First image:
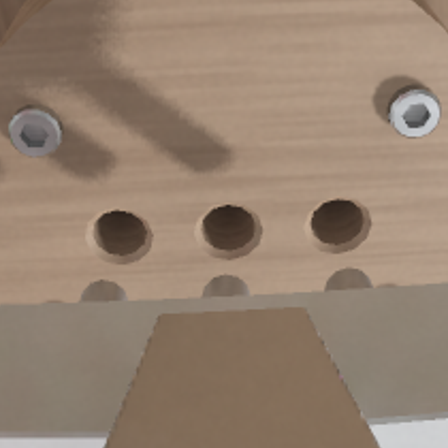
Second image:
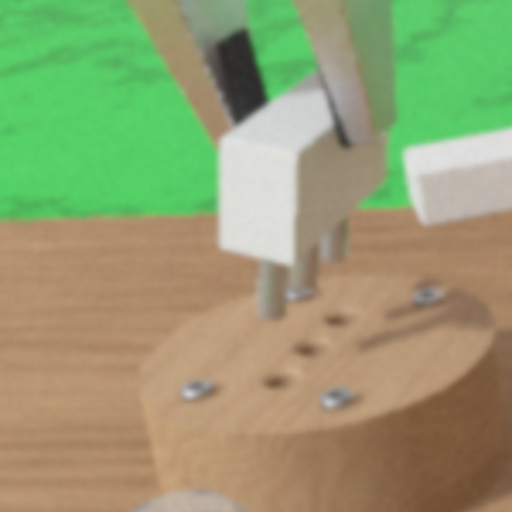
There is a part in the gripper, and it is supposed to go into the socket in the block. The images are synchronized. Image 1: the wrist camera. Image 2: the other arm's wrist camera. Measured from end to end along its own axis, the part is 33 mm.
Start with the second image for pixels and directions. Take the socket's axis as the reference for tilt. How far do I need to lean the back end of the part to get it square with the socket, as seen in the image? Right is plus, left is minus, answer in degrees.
-11°

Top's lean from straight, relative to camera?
6° toward the camera.
